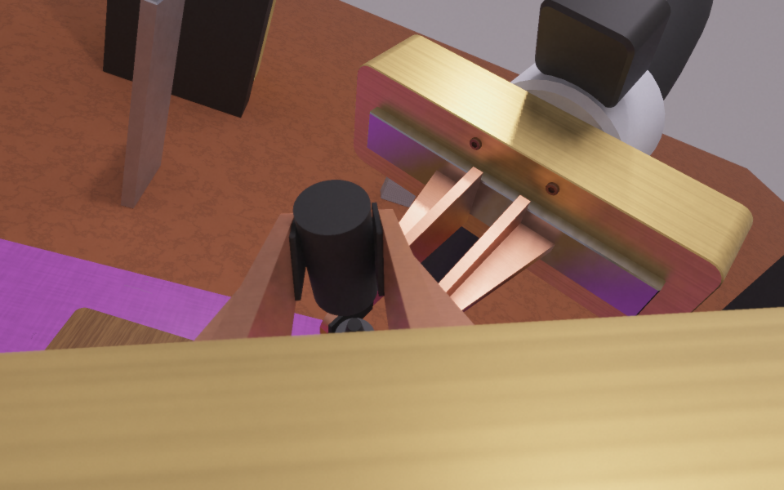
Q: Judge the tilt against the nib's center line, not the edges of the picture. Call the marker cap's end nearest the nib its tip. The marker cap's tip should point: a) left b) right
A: a
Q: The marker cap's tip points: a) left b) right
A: b
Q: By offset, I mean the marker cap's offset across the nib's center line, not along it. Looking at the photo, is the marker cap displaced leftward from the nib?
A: Yes
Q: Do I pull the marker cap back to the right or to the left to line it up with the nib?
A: right
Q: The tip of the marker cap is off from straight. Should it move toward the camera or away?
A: away
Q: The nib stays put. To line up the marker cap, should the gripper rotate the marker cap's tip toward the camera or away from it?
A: Rotate the tip 7° away from the camera.
